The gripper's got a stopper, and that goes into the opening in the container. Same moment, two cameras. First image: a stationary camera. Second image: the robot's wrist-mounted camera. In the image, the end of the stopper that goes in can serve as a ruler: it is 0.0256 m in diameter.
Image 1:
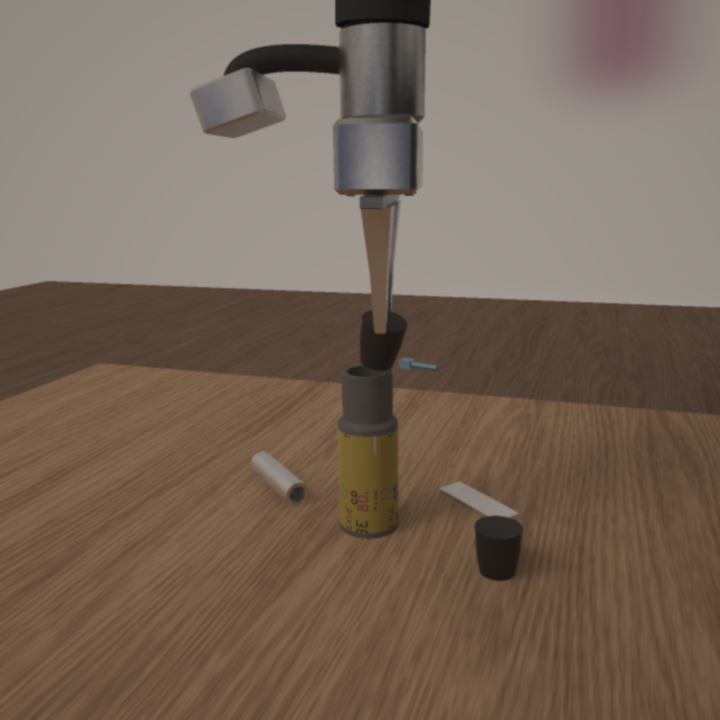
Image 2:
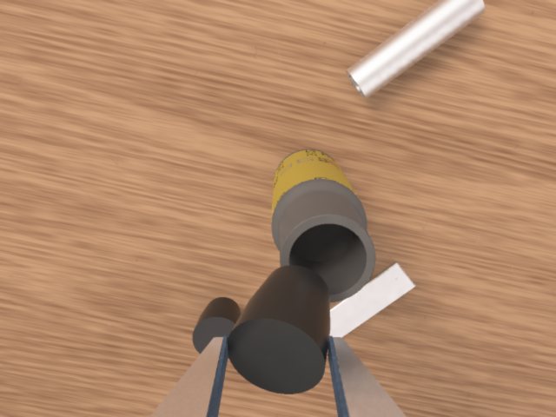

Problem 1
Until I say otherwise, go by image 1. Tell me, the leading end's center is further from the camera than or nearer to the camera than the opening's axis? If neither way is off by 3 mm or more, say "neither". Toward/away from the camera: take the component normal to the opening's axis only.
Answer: Nearer
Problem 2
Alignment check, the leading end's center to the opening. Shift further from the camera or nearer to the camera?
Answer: Further
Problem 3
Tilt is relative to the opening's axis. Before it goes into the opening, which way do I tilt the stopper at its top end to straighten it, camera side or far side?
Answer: Far side
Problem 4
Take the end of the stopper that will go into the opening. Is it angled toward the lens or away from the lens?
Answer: Away from the lens
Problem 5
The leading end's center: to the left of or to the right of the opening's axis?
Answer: Right
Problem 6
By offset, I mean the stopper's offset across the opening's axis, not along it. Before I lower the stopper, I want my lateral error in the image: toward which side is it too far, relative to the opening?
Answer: The right.
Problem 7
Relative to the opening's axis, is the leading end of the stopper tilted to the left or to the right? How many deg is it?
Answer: 10° left
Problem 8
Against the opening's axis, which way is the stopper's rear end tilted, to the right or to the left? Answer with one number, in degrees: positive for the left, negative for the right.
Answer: -10
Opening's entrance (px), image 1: (367, 371)
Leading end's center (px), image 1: (376, 361)
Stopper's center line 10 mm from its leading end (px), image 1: (379, 347)
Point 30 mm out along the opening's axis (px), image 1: (366, 323)
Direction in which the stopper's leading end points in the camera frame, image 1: [-0.15, 0.85, 0.50]
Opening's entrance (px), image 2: (327, 260)
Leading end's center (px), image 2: (297, 292)
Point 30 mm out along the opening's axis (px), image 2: (339, 304)
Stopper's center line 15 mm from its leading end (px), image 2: (286, 324)
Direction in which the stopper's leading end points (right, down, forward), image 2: [0.25, -0.47, 0.85]
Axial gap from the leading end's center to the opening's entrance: 9 mm
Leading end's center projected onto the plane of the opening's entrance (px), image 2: (296, 279)
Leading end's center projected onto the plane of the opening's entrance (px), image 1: (376, 375)
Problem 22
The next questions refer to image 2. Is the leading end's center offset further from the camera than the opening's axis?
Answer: Yes
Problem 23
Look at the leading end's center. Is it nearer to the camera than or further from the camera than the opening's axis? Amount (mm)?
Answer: 5 mm further
